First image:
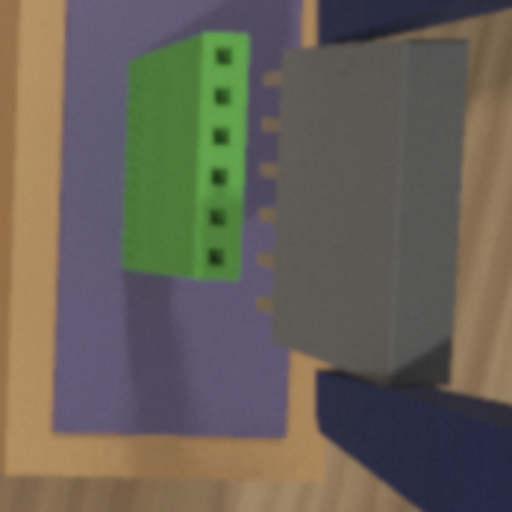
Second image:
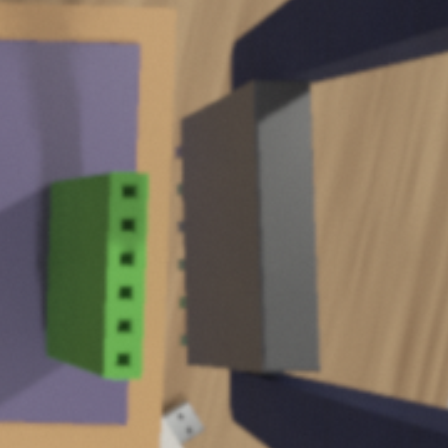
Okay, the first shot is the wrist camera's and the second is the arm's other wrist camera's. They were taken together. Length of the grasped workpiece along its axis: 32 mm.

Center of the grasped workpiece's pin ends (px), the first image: [266, 191]
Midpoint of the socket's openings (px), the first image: [221, 156]
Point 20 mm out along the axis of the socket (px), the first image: [288, 149]
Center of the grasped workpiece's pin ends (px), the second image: [183, 246]
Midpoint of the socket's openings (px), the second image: [126, 275]
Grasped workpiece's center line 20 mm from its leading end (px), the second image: [242, 234]
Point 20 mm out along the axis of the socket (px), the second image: [179, 281]
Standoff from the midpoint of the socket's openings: 0.0176 m
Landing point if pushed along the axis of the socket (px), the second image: [136, 245]
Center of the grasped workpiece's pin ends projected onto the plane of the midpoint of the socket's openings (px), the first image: [209, 193]

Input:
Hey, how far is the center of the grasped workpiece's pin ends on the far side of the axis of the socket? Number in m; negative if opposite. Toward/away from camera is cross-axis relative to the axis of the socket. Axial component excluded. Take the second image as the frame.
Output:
+0.0012

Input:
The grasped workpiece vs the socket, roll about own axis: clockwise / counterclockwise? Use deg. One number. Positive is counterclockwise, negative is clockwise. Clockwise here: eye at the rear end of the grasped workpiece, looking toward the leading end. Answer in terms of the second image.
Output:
+2

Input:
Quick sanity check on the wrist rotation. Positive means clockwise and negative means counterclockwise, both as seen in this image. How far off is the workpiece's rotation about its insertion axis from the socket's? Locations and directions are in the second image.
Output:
-2°

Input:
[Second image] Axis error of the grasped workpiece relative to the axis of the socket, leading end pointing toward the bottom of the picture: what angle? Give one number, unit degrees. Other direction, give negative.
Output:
+4

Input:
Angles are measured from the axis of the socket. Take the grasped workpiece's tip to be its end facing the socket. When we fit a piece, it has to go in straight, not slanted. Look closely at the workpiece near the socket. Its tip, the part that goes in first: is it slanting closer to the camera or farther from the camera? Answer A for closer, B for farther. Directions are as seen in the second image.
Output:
B

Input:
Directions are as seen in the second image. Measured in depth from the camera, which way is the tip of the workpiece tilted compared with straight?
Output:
Away from the camera
